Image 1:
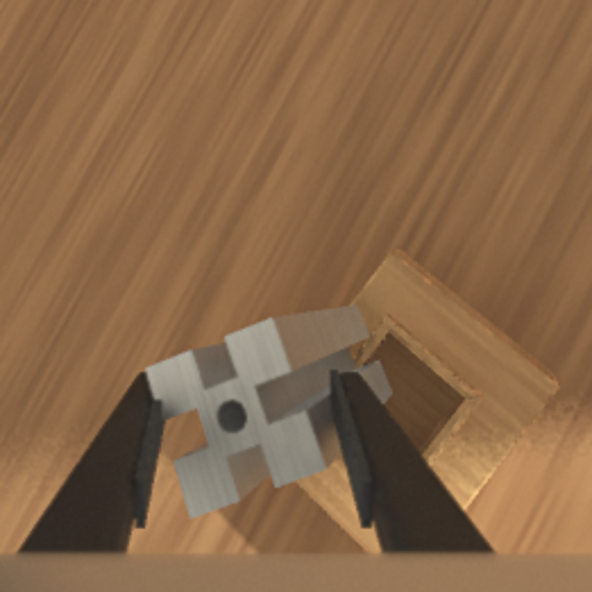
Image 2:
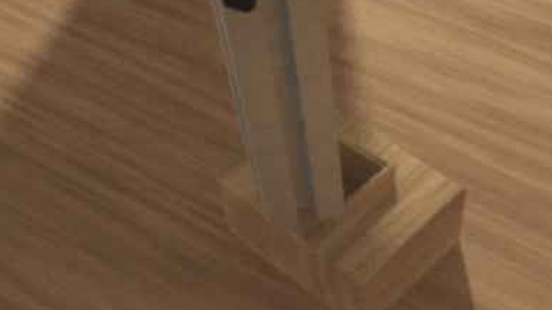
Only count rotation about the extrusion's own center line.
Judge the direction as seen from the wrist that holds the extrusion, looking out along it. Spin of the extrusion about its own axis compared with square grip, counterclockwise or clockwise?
counterclockwise
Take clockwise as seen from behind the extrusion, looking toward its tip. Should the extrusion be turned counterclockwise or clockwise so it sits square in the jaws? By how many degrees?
21 degrees clockwise
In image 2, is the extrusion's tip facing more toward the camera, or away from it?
away
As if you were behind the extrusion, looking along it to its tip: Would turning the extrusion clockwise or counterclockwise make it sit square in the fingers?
clockwise
